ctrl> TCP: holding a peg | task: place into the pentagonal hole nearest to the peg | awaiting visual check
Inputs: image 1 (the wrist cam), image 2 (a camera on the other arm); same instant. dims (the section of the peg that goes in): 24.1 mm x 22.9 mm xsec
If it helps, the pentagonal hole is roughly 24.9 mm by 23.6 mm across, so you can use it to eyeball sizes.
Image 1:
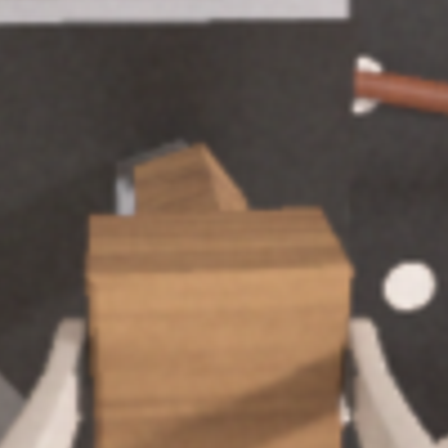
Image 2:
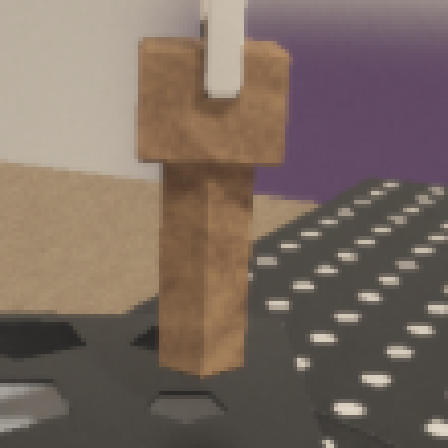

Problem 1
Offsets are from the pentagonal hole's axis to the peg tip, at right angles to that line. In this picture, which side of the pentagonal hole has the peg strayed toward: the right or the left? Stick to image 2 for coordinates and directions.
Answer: It has strayed toward the right.

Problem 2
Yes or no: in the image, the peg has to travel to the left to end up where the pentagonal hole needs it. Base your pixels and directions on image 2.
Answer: Yes

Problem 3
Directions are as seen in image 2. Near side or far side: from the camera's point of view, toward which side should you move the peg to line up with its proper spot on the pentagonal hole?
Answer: Far side

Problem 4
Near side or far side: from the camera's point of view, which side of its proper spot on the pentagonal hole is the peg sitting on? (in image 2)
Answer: Near side
